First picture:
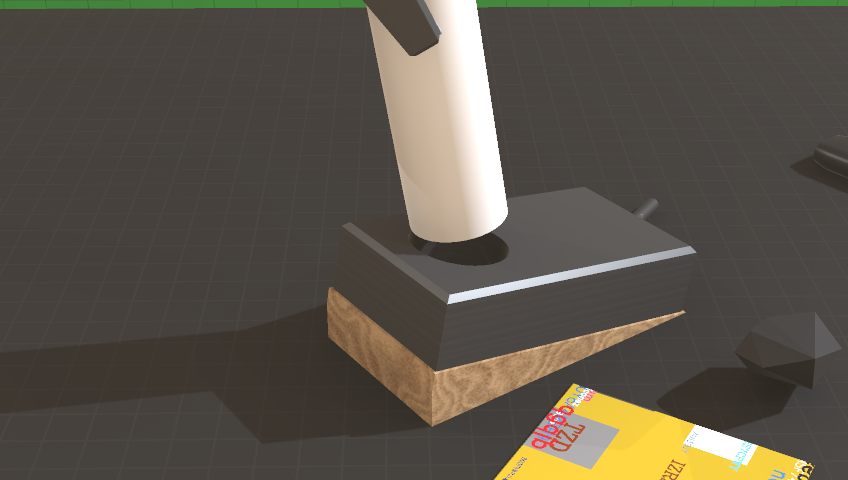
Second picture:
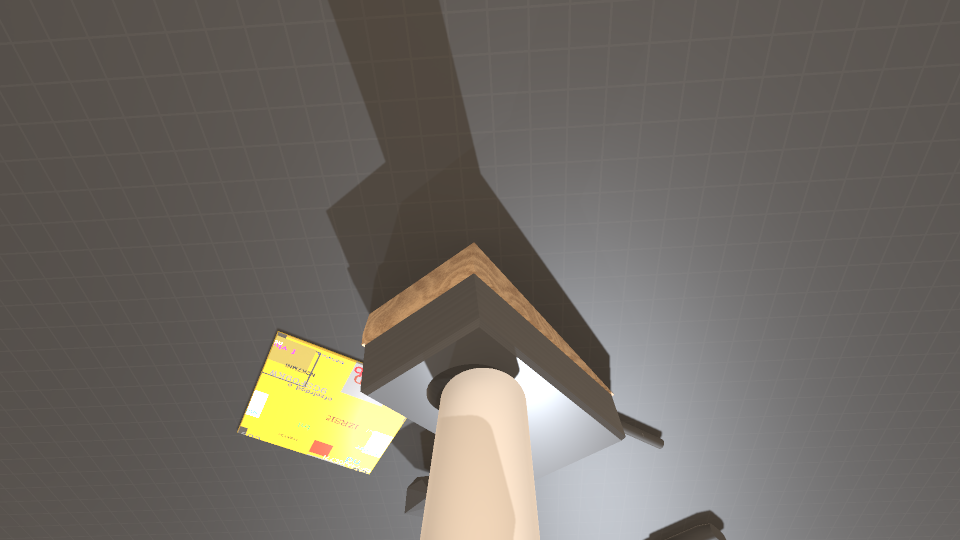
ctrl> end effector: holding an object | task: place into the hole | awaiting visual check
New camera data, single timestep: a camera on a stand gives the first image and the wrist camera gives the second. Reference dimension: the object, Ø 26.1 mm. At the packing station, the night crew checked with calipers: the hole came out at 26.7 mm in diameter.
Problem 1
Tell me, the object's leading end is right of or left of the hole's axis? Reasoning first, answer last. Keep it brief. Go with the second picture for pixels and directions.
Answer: Tip at (483, 403), hole at (469, 391)
Gap along the axis ≈ 5.7 mm
Pushed straight in, it lands at (481, 388)
Its miss has a component of 12.5 px right
Scale that way ≈ 3.2 px/mm
Offset = 12.5 / 3.2 = 3.9 mm
Answer: right
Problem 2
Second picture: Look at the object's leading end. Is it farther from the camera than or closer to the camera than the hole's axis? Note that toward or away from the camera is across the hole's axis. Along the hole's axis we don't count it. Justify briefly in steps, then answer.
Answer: The second picture: tip at (483, 403), hole at (469, 391)
The first picture: tip at (458, 216), hole at (459, 243)
Let g be the gap along the axis, d the offset away from the second picture's camera, and s the offset to the right in the second picture
s ≈ 3.9 mm
In the second picture it looks 4.1 mm out along the axis: 0.81 g + 0.58 d - 0.01 s = 4.1
In the first picture it looks -1.3 mm across the axis (right is positive): 0.99 d - 0.11 s = -1.3
Solving: g = 5.7 mm, d = -0.9 mm
Answer: closer
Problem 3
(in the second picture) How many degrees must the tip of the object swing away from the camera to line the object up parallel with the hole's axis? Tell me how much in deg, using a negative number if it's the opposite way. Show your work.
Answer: If it were straight, the object would be seen about 56° from end-on
It's seen about 38° from end-on
Its back end leans 56 - 38 = 18° closer to the camera, so its tip points farther from the camera
Answer: -18
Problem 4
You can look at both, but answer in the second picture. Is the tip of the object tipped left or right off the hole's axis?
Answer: right
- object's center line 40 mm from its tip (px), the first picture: (434, 76)
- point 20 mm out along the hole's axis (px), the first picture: (471, 172)
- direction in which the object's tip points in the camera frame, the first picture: [0.16, 0.86, 0.49]
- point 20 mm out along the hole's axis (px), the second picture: (474, 450)
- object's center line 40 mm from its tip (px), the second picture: (480, 515)
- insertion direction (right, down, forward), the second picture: [-0.10, -0.65, 0.76]
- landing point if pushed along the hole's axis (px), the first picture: (455, 236)
